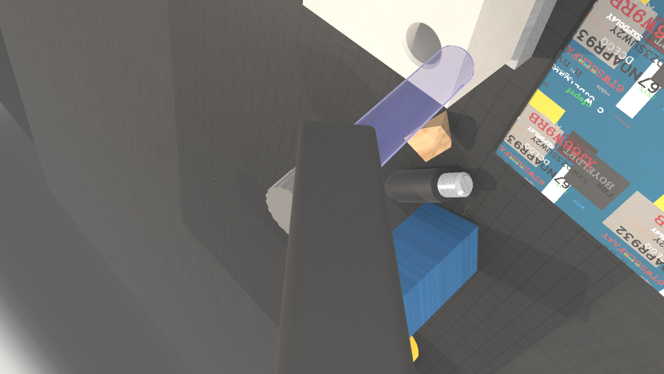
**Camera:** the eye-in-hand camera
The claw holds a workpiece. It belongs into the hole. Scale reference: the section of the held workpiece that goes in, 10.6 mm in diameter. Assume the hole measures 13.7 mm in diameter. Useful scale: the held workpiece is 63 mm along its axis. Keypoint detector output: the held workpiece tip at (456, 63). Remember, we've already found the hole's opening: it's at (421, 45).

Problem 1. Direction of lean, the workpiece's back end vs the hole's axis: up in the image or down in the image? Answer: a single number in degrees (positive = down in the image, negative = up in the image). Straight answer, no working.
5

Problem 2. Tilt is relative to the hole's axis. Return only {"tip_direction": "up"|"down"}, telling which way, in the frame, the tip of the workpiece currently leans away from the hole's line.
{"tip_direction": "up"}

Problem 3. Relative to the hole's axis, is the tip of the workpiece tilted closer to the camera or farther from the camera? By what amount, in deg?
6 degrees farther

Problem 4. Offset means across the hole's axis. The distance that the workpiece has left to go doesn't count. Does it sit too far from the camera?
No.

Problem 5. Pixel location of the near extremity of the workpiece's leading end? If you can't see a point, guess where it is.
(469, 54)

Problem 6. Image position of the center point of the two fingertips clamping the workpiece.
(331, 168)

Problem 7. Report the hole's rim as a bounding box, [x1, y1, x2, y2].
[403, 23, 439, 66]

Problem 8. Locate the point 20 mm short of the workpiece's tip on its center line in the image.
(413, 103)

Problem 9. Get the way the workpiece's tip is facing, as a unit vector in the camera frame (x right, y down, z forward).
[0.61, -0.57, 0.55]

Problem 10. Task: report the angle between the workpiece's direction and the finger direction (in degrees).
38

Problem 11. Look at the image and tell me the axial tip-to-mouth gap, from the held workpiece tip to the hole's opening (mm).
20.1

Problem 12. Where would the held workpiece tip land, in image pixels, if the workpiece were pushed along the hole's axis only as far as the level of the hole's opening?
(503, 30)
